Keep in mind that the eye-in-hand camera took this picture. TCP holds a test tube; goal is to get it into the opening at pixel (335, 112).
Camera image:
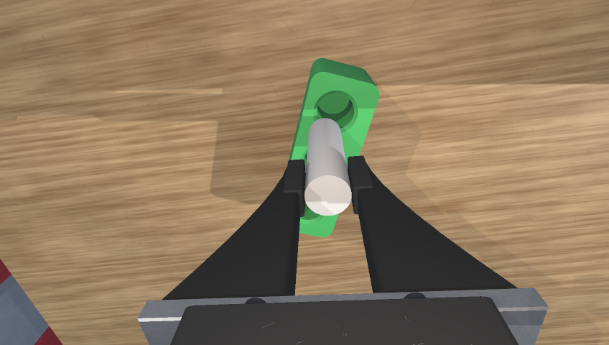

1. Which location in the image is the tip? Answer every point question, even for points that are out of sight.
(324, 133)

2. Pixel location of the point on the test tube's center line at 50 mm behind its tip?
(326, 172)

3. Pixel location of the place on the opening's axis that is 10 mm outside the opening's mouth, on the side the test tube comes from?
(336, 118)

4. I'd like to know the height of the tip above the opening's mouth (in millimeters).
2.5 mm

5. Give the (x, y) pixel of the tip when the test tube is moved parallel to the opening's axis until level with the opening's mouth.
(324, 131)

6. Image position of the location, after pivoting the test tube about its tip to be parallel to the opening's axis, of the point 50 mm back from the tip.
(326, 172)

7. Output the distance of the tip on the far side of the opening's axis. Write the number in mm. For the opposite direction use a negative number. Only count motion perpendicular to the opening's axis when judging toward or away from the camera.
10.5

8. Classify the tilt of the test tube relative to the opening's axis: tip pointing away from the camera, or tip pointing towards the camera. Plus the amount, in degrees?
0 deg

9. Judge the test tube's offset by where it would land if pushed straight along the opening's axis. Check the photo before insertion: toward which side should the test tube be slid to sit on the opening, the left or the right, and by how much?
The right, 7.5 mm

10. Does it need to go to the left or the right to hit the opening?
right
